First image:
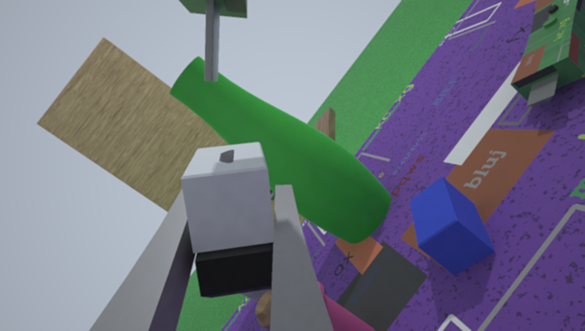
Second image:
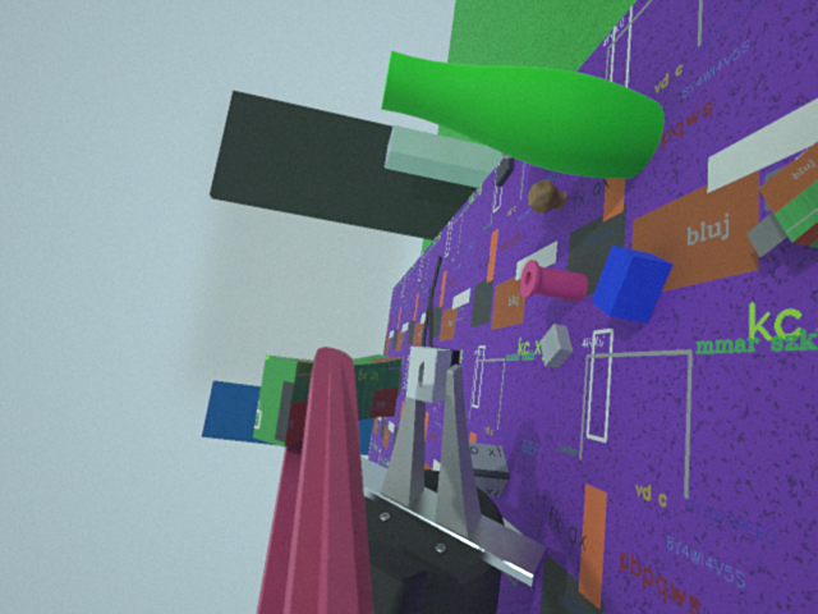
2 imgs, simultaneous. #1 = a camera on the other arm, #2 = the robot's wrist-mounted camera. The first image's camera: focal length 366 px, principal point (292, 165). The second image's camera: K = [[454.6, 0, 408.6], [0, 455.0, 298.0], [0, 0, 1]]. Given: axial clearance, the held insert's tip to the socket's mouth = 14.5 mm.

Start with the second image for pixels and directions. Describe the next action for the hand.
Tilt the held insert's tail end 9 degrees away from the camera, pivoting on its tip. Twist it 2 degrees counterclockwise, as seen from its tail end. Shift the held insert 3 mm up in the image and 2 mm toward the camera. Then push it straight in.
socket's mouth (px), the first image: (226, 156)
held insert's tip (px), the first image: (210, 81)
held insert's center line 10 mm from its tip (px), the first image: (212, 21)
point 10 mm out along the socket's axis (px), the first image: (220, 104)
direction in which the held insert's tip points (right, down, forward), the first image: [-0.07, 0.97, 0.21]
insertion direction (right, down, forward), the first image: [0.08, 0.96, 0.26]
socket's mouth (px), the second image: (420, 374)
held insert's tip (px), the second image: (400, 383)
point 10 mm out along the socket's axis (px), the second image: (408, 375)
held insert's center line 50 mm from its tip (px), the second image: (333, 392)
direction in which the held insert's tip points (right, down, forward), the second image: [0.42, 0.11, 0.90]
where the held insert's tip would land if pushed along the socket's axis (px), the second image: (418, 381)
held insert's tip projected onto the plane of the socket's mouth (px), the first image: (221, 160)
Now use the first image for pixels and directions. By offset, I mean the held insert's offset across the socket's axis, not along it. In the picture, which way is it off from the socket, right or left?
left
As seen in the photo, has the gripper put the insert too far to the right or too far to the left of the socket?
It has put it too far to the left.
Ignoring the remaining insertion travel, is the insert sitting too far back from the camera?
No.
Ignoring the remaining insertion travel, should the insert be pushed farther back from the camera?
Yes.
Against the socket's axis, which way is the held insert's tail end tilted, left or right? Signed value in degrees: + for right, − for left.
9
